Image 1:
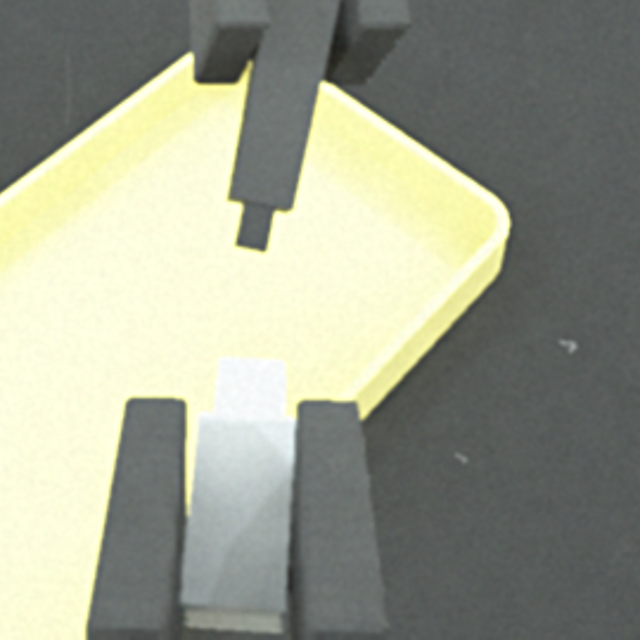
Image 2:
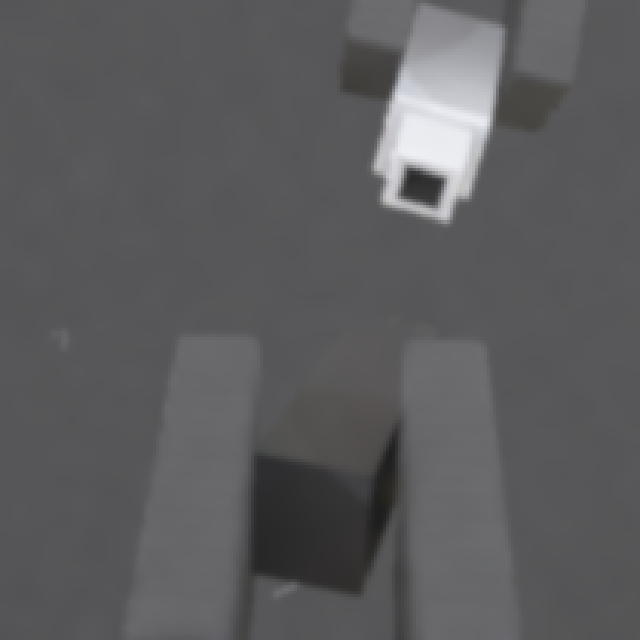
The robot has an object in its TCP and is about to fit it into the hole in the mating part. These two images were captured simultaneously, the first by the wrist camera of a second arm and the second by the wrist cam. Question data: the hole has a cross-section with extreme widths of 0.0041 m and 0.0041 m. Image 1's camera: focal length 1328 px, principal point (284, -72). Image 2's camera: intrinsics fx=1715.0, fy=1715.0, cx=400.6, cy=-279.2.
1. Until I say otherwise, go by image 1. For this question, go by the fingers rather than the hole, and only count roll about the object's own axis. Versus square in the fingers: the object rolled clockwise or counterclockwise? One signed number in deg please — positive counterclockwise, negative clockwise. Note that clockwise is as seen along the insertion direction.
-4
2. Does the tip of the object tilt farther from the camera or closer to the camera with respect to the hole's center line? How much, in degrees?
20 deg farther
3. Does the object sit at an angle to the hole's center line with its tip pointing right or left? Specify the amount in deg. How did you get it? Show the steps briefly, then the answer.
Tip at (250, 250)
30 mm back along its center line: (299, 1)
If it were straight, that would be at (268, 30)
The difference has a component of 28.9 px right
At about 7.98 px/mm, that's 28.9 / 7.98 = 3.6 mm
Its rear end leans asin(3.6 / 30) = 7° that way, so its tip points left
Answer: 7 deg left
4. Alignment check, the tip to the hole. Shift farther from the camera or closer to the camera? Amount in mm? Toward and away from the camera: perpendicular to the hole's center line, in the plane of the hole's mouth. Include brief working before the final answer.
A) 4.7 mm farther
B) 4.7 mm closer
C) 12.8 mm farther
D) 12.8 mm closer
Image 1: tip at (250, 250), hole at (253, 368)
Image 2: tip at (404, 340), hole at (422, 187)
Let g be the gap along the axis, d the offset away from image 1's camera, and s the offset to the right in image 1
s ≈ -1.4 mm
In image 1 it looks 12.9 mm out along the axis: 0.95 g - 0.32 d = 12.9
In image 2 it looks 13.1 mm out along the axis: 0.62 g + 0.79 d = 13.1
Solving: g = 15.2 mm, d = 4.7 mm
Answer: B
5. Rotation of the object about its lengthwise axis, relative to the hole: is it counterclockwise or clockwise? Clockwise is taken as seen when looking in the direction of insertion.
Counterclockwise
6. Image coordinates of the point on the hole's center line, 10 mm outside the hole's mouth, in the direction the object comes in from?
(260, 278)
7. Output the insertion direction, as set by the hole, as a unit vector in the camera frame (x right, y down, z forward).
[-0.06, 0.80, -0.60]
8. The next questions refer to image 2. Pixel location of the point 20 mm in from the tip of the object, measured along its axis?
(353, 436)
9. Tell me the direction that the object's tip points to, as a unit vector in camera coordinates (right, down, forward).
[0.20, -0.02, 0.98]
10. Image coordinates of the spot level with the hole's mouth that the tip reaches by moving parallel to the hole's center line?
(427, 229)
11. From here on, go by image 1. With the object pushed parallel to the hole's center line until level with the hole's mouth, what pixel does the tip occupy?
(239, 382)
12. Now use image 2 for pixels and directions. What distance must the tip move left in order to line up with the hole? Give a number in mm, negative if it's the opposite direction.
1.3
